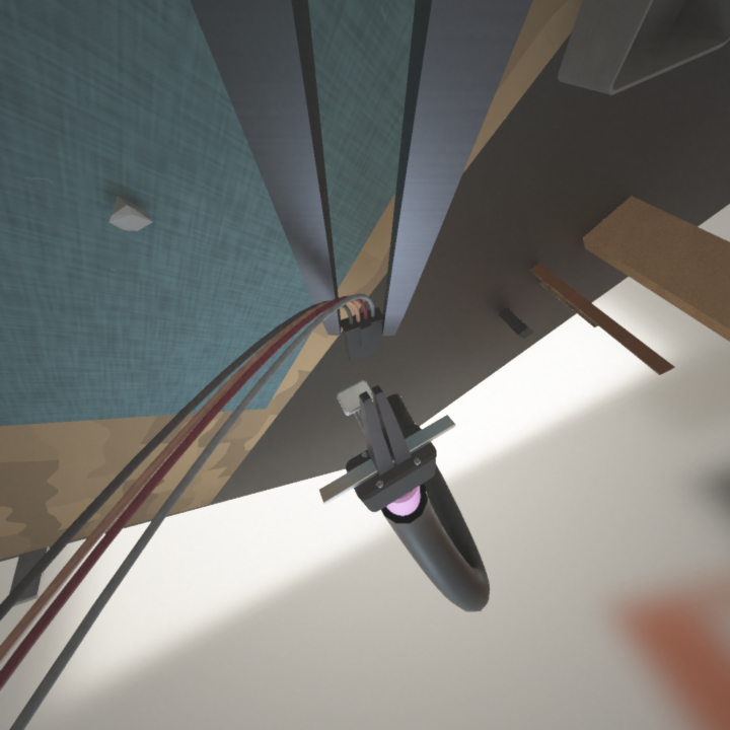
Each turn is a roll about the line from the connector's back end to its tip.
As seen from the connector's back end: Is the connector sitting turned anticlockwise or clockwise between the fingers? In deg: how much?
23° anticlockwise
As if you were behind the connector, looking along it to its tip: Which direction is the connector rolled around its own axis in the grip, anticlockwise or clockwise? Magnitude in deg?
23° anticlockwise
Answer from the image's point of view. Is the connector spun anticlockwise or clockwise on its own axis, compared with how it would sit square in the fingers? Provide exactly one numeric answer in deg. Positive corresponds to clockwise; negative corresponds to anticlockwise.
-23
